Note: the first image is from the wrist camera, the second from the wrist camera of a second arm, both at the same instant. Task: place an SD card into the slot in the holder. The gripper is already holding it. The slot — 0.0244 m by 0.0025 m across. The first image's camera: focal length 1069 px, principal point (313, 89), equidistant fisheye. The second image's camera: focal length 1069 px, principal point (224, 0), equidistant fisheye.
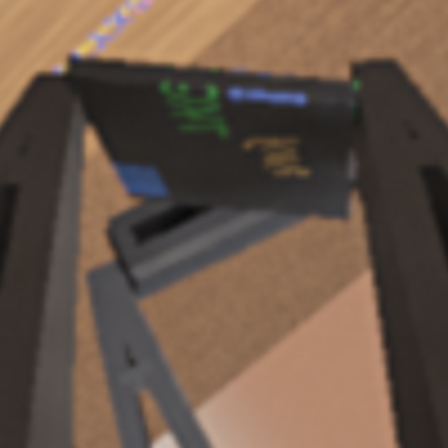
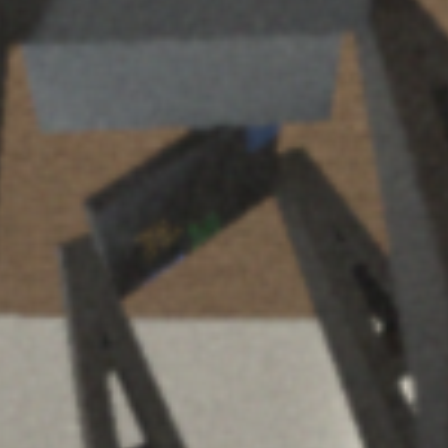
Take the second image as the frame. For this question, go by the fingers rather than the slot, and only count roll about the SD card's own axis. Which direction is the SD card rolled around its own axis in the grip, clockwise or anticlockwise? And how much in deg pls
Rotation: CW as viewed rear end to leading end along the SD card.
10° clockwise
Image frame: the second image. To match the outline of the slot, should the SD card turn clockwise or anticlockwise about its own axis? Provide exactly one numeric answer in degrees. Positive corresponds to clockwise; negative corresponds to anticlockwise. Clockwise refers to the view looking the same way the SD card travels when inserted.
-34
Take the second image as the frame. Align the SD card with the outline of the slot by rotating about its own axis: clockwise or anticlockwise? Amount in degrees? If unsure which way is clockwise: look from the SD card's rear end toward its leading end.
34° anticlockwise
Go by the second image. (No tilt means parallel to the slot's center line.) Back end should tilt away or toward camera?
toward
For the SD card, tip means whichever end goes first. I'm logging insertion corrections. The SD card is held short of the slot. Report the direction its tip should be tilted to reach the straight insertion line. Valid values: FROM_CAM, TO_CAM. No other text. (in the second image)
FROM_CAM
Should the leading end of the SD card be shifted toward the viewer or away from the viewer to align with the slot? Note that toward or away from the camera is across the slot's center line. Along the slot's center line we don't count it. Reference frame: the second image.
away
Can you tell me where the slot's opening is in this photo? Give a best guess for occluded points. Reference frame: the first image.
(230, 189)
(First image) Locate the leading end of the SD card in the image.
(239, 201)
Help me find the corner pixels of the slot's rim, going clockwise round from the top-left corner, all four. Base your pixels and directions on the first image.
(127, 227), (321, 133), (332, 152), (137, 247)
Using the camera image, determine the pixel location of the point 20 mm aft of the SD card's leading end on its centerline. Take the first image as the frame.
(221, 133)
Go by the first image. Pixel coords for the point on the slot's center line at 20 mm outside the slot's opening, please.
(231, 154)
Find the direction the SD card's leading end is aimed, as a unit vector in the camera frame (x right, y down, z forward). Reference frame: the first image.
[0.02, 0.41, 0.91]
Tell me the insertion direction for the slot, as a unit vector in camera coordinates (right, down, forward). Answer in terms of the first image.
[-0.08, 0.26, 0.96]
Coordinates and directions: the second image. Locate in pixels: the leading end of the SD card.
(185, 142)
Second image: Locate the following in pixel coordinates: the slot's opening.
(184, 101)
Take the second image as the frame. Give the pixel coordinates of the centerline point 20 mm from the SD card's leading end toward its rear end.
(190, 210)
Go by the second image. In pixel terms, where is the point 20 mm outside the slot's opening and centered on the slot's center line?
(188, 205)
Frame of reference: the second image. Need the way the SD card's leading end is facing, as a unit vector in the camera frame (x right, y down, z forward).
[0.00, -0.52, -0.85]
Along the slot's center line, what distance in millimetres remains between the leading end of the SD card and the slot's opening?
4.1 mm
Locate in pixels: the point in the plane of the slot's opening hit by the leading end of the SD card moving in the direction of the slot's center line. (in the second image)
(184, 119)
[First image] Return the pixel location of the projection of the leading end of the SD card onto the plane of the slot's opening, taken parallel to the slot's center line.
(239, 207)
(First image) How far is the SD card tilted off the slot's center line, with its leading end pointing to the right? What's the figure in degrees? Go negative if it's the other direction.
6
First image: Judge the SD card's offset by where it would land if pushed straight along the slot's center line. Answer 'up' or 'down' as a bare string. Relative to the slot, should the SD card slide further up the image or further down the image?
up
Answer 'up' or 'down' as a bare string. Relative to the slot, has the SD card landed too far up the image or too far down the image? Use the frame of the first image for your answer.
down
